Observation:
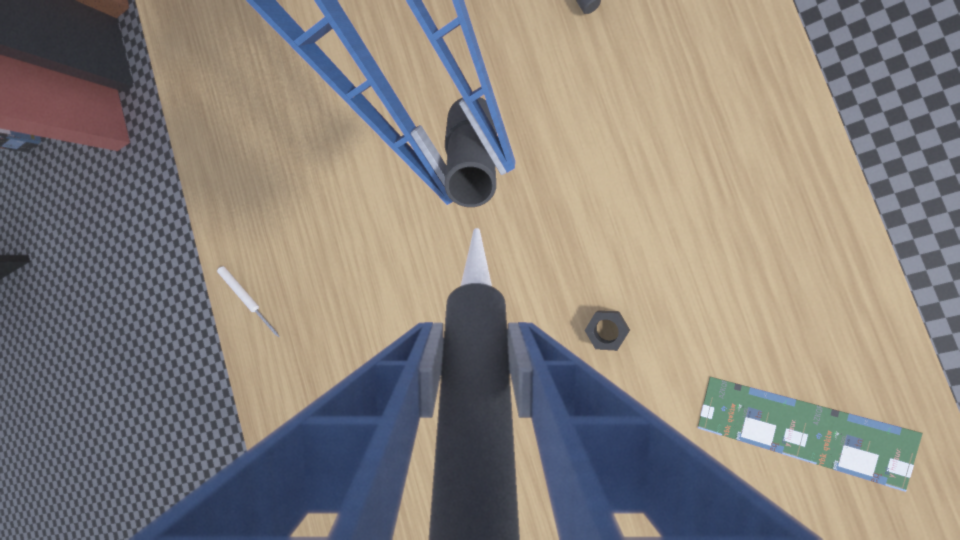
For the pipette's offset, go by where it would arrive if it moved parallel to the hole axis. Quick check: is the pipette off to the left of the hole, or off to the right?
It's off to the right.
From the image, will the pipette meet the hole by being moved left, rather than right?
Yes
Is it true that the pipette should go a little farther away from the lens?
Yes
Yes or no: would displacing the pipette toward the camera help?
No
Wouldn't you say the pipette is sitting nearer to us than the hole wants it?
Yes
